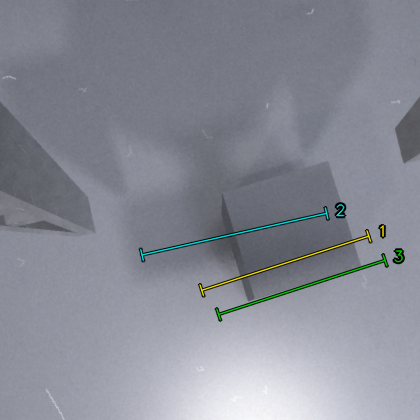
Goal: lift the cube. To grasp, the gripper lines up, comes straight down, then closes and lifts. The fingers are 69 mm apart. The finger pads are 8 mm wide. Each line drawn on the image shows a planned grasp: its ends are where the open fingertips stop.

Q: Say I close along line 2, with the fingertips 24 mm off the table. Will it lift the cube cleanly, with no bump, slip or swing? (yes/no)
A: no
